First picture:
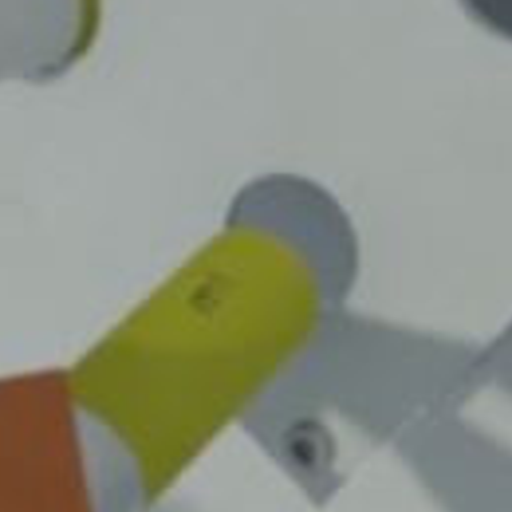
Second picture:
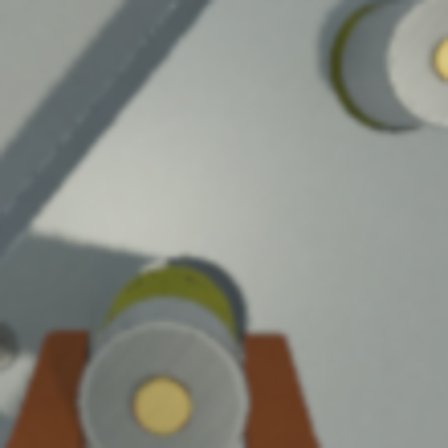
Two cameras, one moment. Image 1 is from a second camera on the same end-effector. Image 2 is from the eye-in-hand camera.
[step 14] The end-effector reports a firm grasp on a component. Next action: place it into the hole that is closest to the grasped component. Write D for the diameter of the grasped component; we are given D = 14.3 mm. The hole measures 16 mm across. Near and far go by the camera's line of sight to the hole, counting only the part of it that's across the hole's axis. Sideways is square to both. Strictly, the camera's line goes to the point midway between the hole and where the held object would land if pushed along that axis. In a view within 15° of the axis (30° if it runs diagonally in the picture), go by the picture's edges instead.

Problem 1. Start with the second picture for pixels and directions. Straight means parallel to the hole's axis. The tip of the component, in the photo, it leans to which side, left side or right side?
right
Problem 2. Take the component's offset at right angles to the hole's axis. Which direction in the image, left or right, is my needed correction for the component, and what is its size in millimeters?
Right, 2.7 mm
